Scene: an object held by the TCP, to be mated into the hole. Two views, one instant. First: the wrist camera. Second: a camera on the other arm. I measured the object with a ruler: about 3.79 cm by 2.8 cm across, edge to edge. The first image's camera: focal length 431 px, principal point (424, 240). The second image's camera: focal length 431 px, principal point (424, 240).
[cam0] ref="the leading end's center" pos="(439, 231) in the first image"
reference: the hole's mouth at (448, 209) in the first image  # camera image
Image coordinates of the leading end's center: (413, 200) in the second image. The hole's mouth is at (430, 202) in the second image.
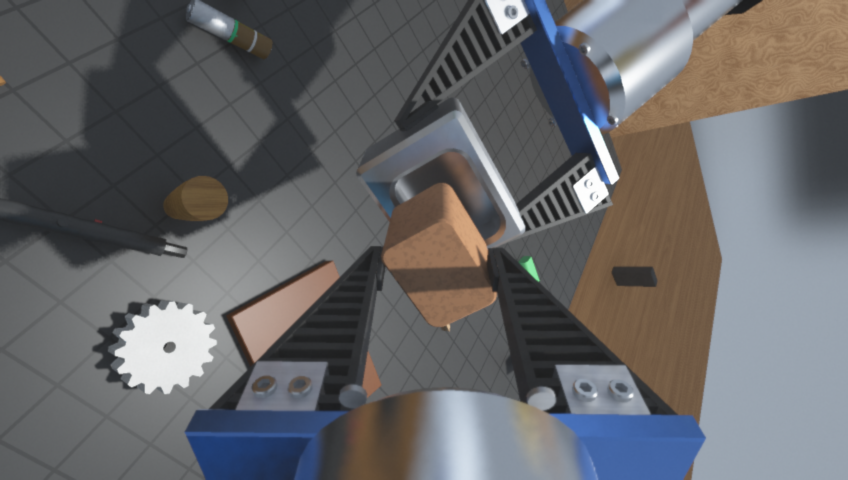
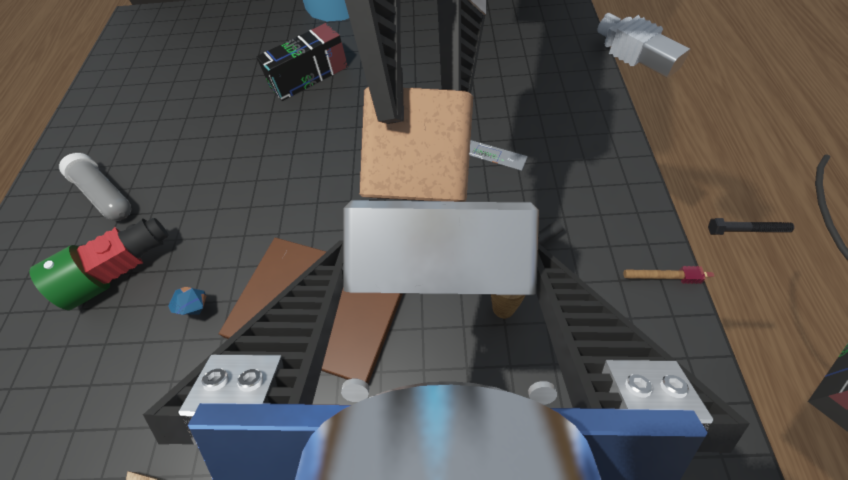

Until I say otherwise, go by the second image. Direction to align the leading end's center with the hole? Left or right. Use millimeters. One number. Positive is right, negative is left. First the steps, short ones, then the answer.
Leading end at (413, 200), hole at (430, 202)
Gap along the axis ≈ 1.1 mm
Pushed straight in, it lands at (413, 203)
Its miss has a component of 16.8 px left
Scale that way ≈ 2.74 px/mm
Offset = 16.8 / 2.74 = 6.1 mm
=> 6.1
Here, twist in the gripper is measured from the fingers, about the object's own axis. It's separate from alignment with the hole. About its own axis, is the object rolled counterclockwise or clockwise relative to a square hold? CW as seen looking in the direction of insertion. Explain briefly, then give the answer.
Across its leading end, its midline runs from (365, 197) to (461, 202)
Square in the fingers, that would run from (375, 198) to (456, 202)
So it's rolled about 32° counterclockwise
=> Counterclockwise
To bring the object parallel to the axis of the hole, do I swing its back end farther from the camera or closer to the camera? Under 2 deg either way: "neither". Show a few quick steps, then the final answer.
Leading end at (413, 200)
30 mm back along its center line: (418, 118)
If it were straight, that would be at (414, 118)
The difference has a component of 0.2 px closer to the camera
At about 0.58 px/mm, that's 0.2 / 0.58 = 0.3 mm
Its back end leans asin(0.3 / 30) = 1° that way, so its leading end points farther from the camera
=> neither
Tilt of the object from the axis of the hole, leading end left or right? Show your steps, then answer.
Leading end at (413, 200)
30 mm back along its center line: (418, 118)
If it were straight, that would be at (414, 118)
The difference has a component of 3.8 px right
At about 2.71 px/mm, that's 3.8 / 2.71 = 1.4 mm
Its back end leans asin(1.4 / 30) = 3° that way, so its leading end points left
=> Left
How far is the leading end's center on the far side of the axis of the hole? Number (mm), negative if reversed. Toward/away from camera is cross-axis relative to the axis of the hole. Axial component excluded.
8.0
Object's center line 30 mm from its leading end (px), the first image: (439, 267)
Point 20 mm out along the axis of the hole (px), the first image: (450, 232)
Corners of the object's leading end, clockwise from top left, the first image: (389, 211), (445, 180), (487, 250), (434, 277)
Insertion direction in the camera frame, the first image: [0.02, -0.48, 0.88]
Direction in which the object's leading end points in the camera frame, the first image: [0.03, -0.44, 0.90]
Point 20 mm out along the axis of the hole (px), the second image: (431, 146)
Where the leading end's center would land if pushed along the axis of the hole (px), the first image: (439, 230)
